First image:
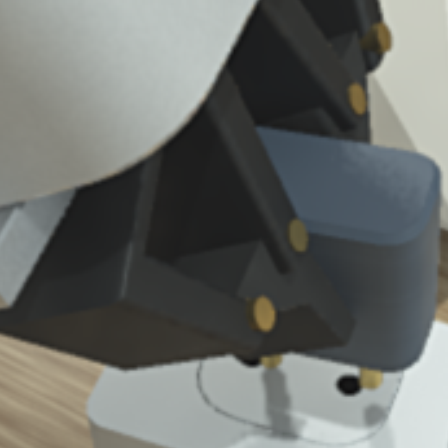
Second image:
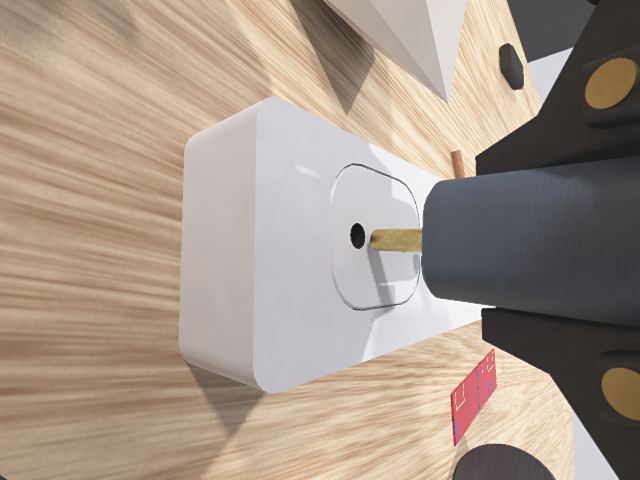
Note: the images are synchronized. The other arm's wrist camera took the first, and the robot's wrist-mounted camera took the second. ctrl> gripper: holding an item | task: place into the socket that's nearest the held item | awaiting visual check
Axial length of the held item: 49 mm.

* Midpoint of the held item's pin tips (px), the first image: (320, 370)
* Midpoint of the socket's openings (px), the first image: (300, 370)
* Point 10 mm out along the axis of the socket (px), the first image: (302, 336)
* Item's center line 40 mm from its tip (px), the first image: (306, 219)
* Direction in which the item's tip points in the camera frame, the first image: [0.13, 0.47, 0.87]
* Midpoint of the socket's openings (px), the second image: (383, 239)
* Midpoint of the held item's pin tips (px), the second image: (401, 241)
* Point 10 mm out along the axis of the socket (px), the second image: (427, 236)
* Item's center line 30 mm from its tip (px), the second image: (565, 244)
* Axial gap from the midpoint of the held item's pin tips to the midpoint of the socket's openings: 2 mm
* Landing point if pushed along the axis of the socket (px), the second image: (392, 242)
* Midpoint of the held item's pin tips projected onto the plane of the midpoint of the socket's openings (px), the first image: (320, 378)
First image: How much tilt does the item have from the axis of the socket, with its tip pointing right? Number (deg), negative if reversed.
6.1
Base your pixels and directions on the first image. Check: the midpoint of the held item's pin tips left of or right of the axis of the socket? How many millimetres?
Right, 4 mm
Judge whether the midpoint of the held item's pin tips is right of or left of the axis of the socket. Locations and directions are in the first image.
Right
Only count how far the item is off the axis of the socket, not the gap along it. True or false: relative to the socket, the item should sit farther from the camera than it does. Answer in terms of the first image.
True
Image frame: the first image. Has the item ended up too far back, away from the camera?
No
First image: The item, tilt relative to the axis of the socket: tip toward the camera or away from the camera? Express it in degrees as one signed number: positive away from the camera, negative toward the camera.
2.5
